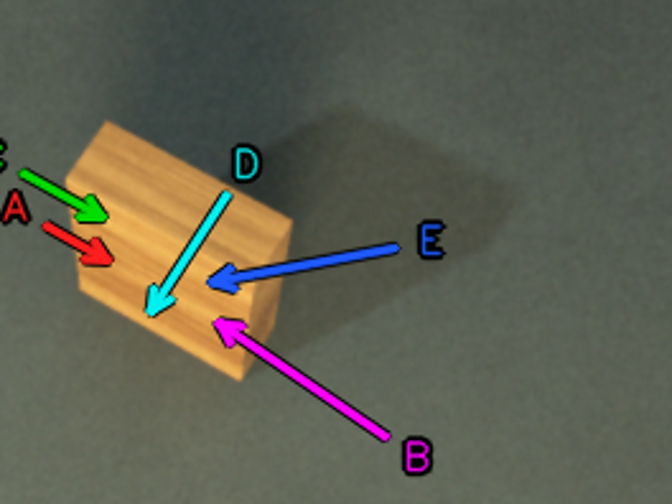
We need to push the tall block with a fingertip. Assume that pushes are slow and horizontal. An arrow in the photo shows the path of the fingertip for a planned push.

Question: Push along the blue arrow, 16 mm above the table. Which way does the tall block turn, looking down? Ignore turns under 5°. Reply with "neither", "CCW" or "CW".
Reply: CW
